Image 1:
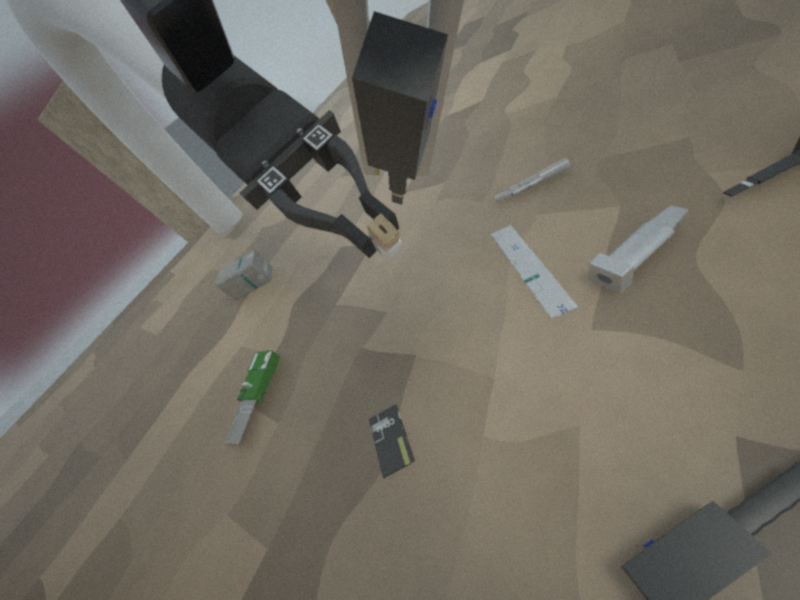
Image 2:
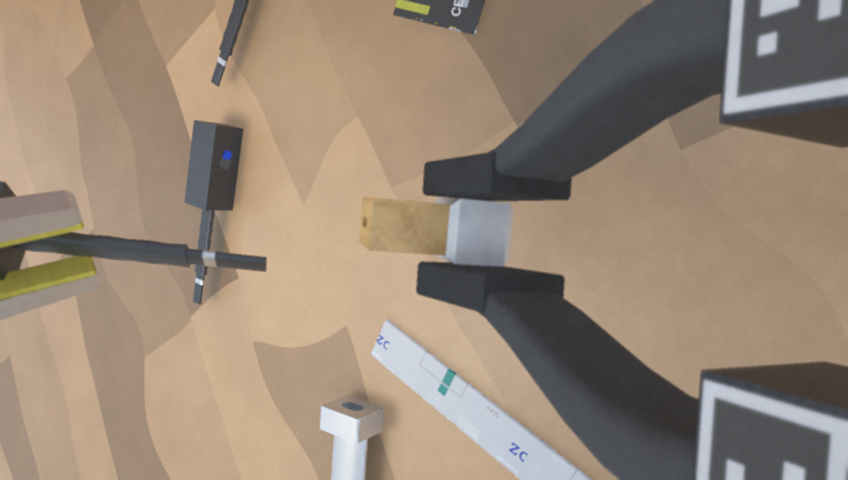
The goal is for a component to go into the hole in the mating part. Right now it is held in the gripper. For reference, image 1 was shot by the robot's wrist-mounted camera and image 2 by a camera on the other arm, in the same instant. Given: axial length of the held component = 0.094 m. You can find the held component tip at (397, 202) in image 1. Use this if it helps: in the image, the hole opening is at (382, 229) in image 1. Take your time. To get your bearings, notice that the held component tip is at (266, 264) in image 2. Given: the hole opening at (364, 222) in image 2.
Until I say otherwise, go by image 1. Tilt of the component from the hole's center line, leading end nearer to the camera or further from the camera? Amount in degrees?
4 degrees further
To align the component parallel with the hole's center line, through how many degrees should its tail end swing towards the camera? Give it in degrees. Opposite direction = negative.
-4
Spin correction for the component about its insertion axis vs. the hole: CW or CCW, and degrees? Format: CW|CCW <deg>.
CW 30
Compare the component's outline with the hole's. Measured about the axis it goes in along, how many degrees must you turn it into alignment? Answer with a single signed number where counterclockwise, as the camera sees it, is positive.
-30 degrees
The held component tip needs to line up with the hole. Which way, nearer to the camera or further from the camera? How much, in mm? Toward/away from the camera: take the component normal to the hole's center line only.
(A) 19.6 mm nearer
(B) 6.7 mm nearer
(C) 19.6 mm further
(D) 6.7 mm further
B
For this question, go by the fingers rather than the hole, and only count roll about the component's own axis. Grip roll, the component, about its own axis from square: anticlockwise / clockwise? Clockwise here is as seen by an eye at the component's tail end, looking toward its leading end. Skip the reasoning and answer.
Clockwise
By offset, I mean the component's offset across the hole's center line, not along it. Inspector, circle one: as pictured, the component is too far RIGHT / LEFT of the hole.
Right
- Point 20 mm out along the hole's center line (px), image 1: (381, 216)
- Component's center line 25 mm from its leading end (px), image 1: (397, 182)
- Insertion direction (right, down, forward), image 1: [-0.01, 0.11, 0.99]
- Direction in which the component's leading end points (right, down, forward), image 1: [-0.02, 0.04, 1.00]
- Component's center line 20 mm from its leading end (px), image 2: (171, 254)
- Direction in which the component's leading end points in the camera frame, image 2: [0.98, 0.12, 0.19]
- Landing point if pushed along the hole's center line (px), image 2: (360, 270)
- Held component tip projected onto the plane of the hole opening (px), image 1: (397, 217)
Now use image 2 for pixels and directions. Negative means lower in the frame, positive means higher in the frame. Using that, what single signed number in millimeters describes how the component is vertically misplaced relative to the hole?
-11.0 mm
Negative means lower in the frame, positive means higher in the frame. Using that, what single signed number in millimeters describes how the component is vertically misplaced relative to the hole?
-11.0 mm
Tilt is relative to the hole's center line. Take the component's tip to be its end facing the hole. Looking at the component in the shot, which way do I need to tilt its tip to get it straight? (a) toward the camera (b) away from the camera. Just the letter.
b
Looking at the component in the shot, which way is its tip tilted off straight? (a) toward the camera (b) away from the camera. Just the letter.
a
